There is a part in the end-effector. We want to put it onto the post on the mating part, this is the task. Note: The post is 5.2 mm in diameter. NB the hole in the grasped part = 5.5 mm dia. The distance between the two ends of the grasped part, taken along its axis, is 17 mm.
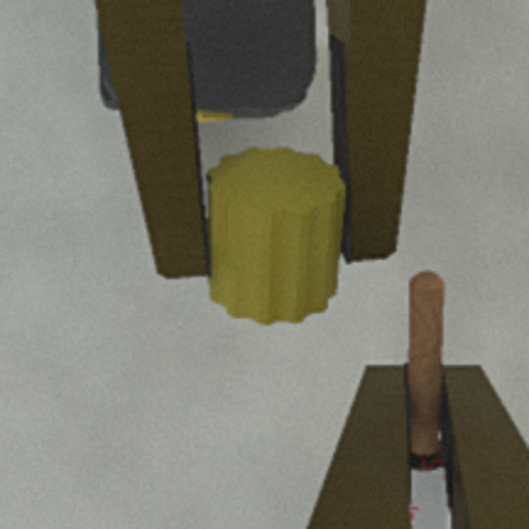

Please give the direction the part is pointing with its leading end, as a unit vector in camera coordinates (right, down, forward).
[-0.10, 0.82, 0.56]
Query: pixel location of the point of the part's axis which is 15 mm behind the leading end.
(276, 191)
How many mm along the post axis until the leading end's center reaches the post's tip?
3 mm
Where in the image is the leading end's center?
(272, 286)
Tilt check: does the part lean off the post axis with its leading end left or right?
left
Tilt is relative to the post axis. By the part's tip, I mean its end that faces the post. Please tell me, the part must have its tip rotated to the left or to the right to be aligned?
To the right.
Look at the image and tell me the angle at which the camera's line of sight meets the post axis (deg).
63 degrees
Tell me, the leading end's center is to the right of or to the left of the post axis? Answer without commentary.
left
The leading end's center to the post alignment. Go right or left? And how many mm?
right, 22 mm
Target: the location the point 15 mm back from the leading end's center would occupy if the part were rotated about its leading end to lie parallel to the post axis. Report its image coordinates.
(266, 184)
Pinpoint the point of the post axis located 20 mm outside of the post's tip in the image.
(429, 145)
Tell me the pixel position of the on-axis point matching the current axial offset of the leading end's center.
(427, 258)
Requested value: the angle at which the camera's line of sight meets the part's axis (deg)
55 degrees
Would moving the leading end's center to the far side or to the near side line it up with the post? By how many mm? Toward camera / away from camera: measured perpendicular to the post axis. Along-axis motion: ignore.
far side, 8 mm
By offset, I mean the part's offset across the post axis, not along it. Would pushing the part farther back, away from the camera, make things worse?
No
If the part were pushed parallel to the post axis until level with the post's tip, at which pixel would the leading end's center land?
(273, 303)
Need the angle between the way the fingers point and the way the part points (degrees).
15 degrees
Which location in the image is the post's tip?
(426, 275)
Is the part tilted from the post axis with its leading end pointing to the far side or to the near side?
far side
